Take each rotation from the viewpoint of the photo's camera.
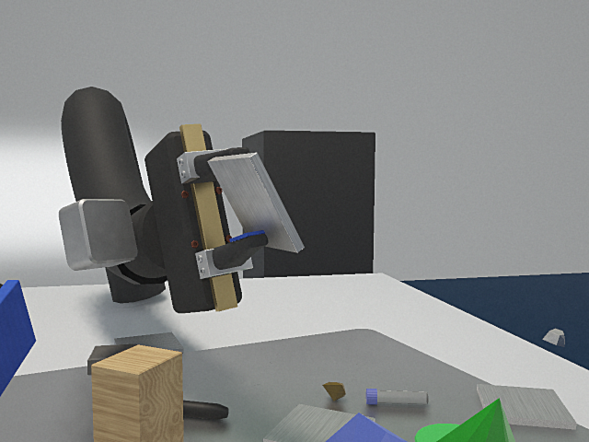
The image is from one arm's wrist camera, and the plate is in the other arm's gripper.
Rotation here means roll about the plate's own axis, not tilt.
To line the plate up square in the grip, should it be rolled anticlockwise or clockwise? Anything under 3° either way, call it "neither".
Clockwise
